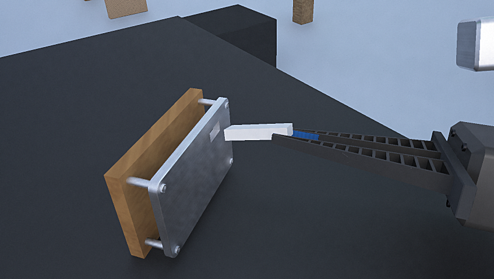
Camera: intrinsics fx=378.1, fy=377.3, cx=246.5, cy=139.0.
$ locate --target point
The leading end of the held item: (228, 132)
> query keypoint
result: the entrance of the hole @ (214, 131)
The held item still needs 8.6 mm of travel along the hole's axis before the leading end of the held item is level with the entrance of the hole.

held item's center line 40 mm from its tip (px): (282, 131)
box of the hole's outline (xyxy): [209, 120, 219, 143]
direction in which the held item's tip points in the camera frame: [-0.94, 0.02, 0.35]
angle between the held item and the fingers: 12 degrees
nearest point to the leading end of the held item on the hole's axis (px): (226, 133)
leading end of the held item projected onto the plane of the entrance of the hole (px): (217, 130)
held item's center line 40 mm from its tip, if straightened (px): (282, 141)
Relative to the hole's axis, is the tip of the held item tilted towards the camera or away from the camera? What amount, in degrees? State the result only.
away, 4 degrees
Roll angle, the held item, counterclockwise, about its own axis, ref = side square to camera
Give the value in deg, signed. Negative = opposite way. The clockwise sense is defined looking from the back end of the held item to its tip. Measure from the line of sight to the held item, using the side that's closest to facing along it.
12
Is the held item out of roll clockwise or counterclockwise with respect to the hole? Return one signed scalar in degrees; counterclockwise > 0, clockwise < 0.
-20
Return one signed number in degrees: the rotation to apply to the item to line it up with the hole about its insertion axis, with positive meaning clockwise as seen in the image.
-20
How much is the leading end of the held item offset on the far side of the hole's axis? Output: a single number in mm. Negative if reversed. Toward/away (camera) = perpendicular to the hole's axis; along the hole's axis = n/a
4.9
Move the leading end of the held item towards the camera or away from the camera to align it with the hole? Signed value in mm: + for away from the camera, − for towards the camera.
-4.9
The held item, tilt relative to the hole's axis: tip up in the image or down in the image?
down
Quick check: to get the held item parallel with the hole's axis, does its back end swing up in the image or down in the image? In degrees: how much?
down, 10 degrees
